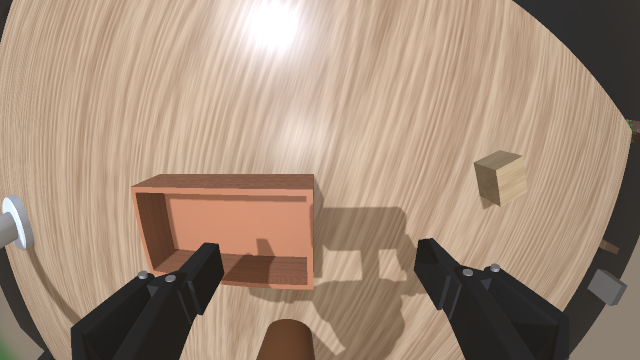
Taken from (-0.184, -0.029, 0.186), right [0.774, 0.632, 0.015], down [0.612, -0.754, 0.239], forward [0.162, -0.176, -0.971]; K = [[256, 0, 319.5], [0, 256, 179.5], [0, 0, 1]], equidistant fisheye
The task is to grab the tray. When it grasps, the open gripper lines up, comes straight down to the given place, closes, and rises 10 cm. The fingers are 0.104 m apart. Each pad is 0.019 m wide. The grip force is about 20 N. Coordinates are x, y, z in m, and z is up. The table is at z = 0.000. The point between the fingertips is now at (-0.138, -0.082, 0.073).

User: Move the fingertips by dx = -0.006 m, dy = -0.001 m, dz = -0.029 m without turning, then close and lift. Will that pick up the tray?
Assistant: No.

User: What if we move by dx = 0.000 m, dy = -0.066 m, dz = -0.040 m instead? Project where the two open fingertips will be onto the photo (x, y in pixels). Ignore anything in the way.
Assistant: (200, 283) and (332, 288)

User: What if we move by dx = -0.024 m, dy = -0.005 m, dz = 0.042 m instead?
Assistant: (140, 280) and (402, 289)

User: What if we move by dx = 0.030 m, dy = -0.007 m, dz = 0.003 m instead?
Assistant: (259, 300) and (439, 290)

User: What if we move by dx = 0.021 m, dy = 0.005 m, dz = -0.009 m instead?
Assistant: (261, 266) and (437, 258)

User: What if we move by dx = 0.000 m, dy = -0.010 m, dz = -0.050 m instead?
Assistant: (237, 232) and (382, 229)

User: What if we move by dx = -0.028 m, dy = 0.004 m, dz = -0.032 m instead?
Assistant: (206, 203) and (372, 201)

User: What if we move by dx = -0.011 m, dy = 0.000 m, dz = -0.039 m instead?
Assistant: (227, 219) and (384, 216)
